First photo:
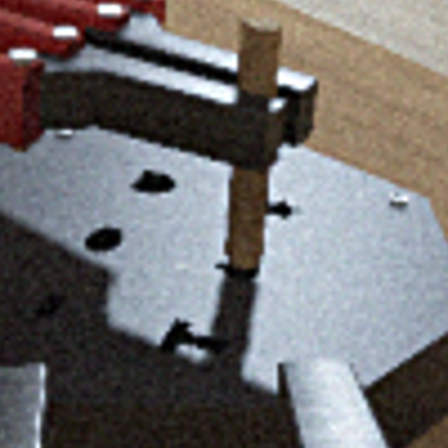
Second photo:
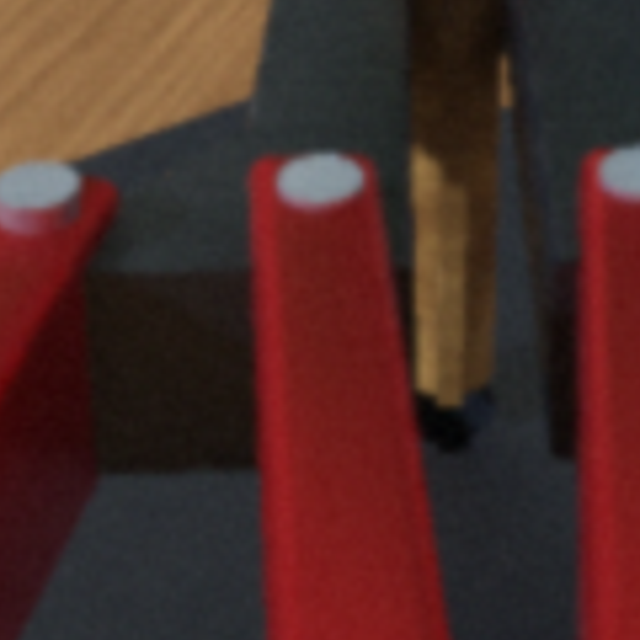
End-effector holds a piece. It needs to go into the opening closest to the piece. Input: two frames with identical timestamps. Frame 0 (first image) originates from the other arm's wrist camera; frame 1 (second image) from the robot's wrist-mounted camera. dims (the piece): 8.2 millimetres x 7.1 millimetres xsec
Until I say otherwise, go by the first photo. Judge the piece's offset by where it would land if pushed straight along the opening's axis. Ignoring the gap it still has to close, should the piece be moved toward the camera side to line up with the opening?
No
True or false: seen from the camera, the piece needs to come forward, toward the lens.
False
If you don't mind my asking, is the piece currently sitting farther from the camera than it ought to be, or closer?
closer
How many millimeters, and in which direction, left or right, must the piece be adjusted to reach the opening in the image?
0.9 mm, left
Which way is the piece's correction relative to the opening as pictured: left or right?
Left
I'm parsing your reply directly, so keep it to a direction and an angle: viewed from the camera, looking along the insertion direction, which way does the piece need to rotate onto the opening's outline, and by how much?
counterclockwise 11°
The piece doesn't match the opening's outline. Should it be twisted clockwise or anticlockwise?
anticlockwise
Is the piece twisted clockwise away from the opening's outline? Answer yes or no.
Yes
